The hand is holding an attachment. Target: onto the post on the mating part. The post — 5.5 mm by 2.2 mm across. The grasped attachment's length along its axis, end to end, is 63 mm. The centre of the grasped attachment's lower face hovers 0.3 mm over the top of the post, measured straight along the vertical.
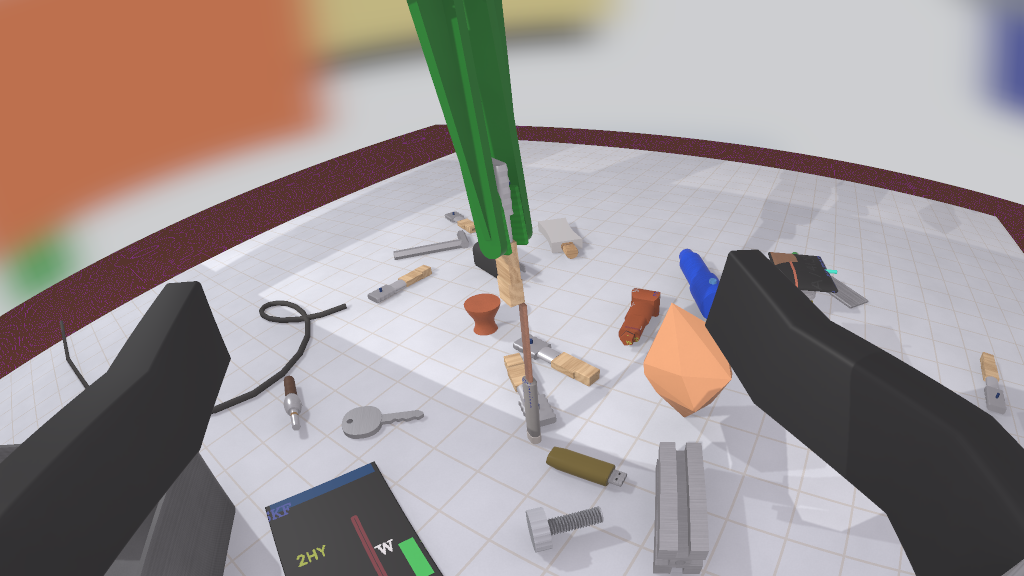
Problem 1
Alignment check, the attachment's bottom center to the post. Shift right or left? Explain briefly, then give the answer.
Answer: Bottom at (512, 300), post at (522, 303)
Gap along the axis ≈ 0.3 mm
Pushed straight on, it lands at (512, 300)
Its miss has a component of 9.7 px left
Scale that way ≈ 2.3 px/mm
Offset = 9.7 / 2.3 = 4.2 mm
Answer: right
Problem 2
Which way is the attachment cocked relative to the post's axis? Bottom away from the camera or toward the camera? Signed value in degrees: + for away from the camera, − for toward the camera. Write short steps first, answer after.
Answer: Bottom at (512, 300)
50 mm back along its center line: (497, 192)
If it were straight, that would be at (501, 190)
The difference has a component of 1.1 px toward the camera
At about 0.75 px/mm, that's 1.1 / 0.75 = 1.5 mm
Its back end leans asin(1.5 / 50) = 2° that way, so its bottom points away from the camera
Answer: 2
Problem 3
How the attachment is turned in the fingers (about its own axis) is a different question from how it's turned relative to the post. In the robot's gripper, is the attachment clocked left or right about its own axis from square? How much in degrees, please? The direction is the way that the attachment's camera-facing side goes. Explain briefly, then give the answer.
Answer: Across its bottom, its midline runs from (505, 302) to (519, 297)
Square in the fingers, that would run from (507, 304) to (516, 296)
So it's rolled about 28° left
Answer: left, 28°
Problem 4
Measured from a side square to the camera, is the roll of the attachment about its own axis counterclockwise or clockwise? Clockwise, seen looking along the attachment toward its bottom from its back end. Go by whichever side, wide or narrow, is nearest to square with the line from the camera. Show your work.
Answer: Across its bottom, its midline runs from (505, 302) to (519, 297)
Square to the camera, that would run from (504, 301) to (520, 299)
So it's rolled about 24° counterclockwise
Answer: counterclockwise
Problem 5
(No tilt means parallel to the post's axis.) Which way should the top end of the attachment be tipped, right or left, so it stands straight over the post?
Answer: It should be tipped right.
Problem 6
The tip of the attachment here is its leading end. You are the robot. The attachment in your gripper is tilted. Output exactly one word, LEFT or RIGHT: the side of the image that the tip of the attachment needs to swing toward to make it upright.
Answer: LEFT
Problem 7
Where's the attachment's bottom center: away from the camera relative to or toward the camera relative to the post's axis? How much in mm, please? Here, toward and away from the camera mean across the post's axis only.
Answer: away, 3.3 mm
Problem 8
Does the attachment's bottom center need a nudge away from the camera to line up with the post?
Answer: no
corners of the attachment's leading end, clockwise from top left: (499, 297), (514, 292), (525, 302), (510, 308)
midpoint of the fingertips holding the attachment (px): (509, 249)
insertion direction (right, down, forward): [0.09, 0.87, 0.48]
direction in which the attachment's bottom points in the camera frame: [0.12, 0.86, 0.50]
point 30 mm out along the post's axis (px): (516, 240)
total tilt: 2°
